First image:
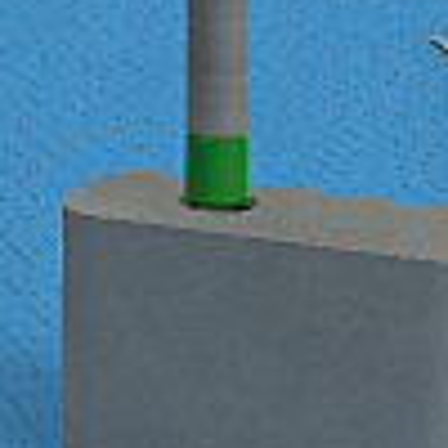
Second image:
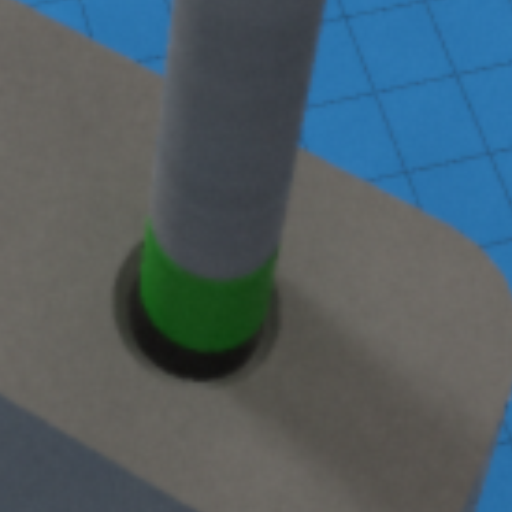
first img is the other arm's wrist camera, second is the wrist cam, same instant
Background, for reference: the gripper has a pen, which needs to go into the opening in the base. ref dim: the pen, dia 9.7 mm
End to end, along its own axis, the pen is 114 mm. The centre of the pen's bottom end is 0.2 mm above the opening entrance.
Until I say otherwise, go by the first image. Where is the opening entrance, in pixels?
(218, 201)
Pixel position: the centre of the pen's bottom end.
(215, 201)
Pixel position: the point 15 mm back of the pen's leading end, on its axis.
(217, 105)
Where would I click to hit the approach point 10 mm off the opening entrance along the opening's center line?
(220, 137)
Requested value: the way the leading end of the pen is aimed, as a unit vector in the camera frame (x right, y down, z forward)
[0.00, 0.98, 0.20]
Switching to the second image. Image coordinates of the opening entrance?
(196, 305)
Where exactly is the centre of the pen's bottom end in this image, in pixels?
(204, 292)
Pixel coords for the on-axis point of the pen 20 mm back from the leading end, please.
(226, 149)
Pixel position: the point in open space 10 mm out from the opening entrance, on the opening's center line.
(204, 236)
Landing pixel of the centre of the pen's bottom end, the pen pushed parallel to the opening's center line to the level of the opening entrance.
(203, 294)
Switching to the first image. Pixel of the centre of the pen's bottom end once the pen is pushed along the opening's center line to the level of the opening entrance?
(215, 203)
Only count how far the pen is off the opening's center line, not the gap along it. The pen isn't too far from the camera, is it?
No, it isn't.
